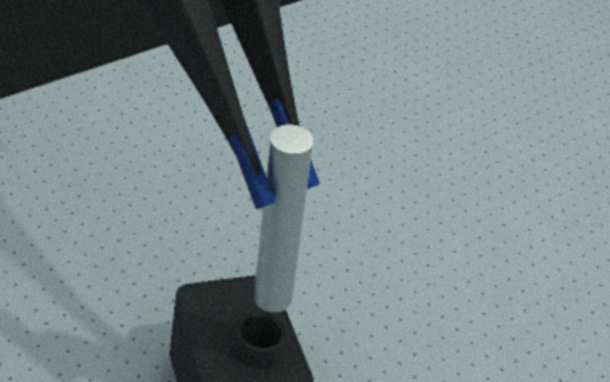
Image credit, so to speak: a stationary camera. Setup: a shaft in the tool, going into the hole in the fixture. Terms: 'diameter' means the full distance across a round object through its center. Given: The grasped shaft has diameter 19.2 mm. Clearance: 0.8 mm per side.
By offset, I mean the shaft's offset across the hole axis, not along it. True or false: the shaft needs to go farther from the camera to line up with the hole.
True

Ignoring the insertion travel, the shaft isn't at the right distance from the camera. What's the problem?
It's too close to the camera.

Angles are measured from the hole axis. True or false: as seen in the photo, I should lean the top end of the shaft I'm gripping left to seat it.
False

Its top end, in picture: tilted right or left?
left

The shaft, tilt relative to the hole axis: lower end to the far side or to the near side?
Far side

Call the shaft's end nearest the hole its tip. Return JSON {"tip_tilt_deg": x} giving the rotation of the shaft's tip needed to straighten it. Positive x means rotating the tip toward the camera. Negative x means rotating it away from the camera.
{"tip_tilt_deg": 2}

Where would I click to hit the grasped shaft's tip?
(272, 296)

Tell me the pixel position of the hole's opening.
(261, 329)

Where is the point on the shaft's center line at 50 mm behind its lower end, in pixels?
(281, 221)

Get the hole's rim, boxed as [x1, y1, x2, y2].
[240, 314, 281, 345]

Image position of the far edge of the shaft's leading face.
(275, 282)

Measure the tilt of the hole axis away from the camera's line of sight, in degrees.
44 deg

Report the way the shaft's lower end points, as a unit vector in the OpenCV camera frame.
[-0.07, 0.84, 0.54]

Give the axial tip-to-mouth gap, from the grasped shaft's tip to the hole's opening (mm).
26.0 mm

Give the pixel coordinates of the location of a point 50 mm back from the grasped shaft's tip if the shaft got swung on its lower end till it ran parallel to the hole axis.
(285, 219)

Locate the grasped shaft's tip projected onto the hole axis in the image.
(267, 292)

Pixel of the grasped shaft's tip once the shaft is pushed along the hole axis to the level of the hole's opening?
(266, 334)
